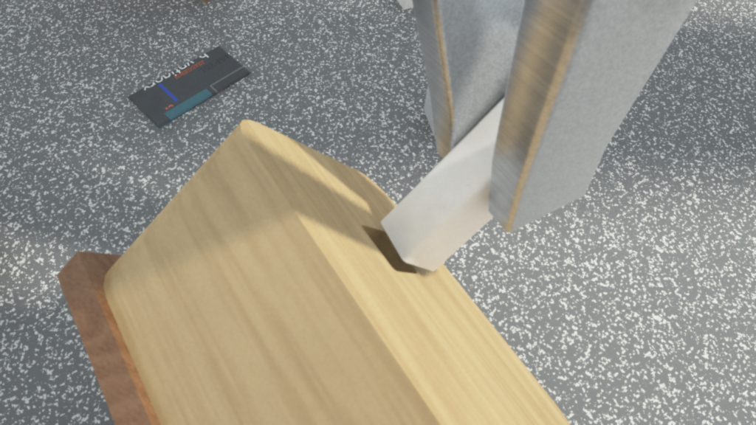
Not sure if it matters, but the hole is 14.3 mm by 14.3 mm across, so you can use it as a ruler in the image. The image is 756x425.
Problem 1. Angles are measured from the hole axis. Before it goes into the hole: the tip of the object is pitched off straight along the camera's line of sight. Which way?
Away from the lens
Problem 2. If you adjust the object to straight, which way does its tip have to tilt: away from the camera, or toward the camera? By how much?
Toward the camera, 6 degrees
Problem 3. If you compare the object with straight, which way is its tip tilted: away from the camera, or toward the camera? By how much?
Away from the camera, 6 degrees
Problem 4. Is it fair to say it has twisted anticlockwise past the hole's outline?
No
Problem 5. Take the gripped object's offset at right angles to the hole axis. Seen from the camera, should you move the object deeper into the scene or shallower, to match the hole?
Shallower
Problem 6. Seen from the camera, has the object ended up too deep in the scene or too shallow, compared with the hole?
Too deep
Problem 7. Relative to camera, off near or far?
Far
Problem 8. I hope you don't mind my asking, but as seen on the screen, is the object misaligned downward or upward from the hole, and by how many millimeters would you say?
Downward, 2.3 mm
